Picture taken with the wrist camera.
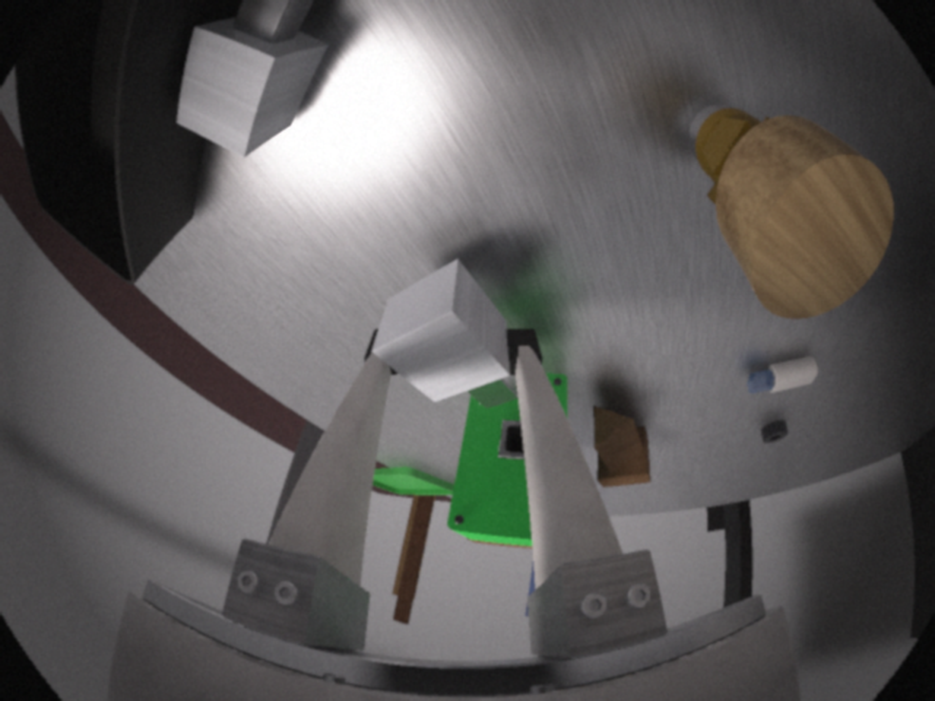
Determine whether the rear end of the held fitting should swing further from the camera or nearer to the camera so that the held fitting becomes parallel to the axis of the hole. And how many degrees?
nearer, 7°

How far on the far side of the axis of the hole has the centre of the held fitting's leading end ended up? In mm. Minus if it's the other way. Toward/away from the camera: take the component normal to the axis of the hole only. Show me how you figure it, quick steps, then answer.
Tip at (502, 392), hole at (525, 439)
Gap along the axis ≈ 31.5 mm
Pushed straight in, it lands at (507, 423)
Its miss has a component of 17.6 px further from the camera
Scale that way ≈ 1.86 px/mm
Offset = 17.6 / 1.86 = 9.5 mm
So: 9.5

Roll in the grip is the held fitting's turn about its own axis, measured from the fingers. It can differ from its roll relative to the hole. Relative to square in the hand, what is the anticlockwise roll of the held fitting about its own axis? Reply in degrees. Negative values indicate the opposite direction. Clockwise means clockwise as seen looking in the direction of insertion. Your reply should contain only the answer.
-3

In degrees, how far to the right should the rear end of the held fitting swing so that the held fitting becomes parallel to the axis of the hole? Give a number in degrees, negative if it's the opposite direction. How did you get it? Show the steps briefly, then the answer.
Tip at (502, 392)
50 mm back along its center line: (426, 315)
If it were straight, that would be at (487, 309)
The difference has a component of 63.7 px to the left
At about 3.2 px/mm, that's 63.7 / 3.2 = 19.9 mm
Its rear end leans asin(19.9 / 50) = 23° that way, so its tip points to the right
So: 23

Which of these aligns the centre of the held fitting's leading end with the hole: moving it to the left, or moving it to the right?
right

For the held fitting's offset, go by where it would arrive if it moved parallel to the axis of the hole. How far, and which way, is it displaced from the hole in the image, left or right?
7.9 mm left

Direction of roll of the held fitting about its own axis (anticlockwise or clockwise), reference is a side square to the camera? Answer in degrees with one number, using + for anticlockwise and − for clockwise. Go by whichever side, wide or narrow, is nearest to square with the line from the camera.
-34
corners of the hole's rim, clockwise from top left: (508, 425), (544, 427), (543, 453), (505, 450)
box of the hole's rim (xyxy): [505, 425, 544, 453]
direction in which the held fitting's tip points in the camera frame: [0.55, 0.58, 0.60]
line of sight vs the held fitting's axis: 44°
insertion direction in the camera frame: [0.17, 0.60, 0.78]
